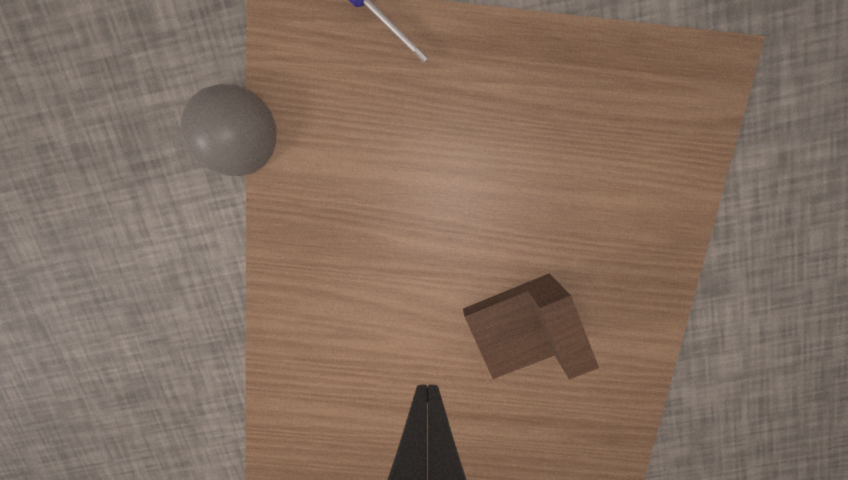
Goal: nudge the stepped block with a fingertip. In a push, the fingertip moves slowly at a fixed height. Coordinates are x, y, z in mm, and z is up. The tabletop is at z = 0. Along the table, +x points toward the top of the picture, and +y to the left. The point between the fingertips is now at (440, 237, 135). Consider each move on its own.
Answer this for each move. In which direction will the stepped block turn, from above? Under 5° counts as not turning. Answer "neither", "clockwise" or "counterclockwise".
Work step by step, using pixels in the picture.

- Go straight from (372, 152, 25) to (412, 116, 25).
Center of mass: (535, 327)
Path: (536, 383) to (587, 337)
Looking along the push, its line passes 31 mm right of the center of mass.
Pushing on the right turns it counterclockwise.
Answer: counterclockwise

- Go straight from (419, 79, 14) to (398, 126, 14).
Center of mass: (535, 327)
Path: (630, 322) to (567, 346)
Looking along the push, its line passes 28 mm left of the center of mass.
Pushing on the left turns it clockwise.
Answer: clockwise

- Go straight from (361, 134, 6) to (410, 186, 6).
Center of mass: (535, 327)
Path: (551, 382) to (490, 328)
Looking along the push, its line passes 27 mm left of the center of mass.
Pushing on the left turns it clockwise.
Answer: clockwise

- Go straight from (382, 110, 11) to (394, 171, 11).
Center of mass: (535, 327)
Path: (584, 363) to (509, 349)
Looking along the push, its line passes 25 mm left of the center of mass.
Pushing on the left turns it clockwise.
Answer: clockwise

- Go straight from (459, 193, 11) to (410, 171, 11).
Center of mass: (535, 327)
Path: (485, 271) to (510, 330)
Looking along the push, its line passes 19 mm right of the center of mass.
Pushing on the right turns it counterclockwise.
Answer: counterclockwise

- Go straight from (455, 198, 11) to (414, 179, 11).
Center of mass: (535, 327)
Path: (478, 276) to (500, 325)
Looking along the push, its line passes 25 mm right of the center of mass.
Pushing on the right turns it counterclockwise.
Answer: counterclockwise
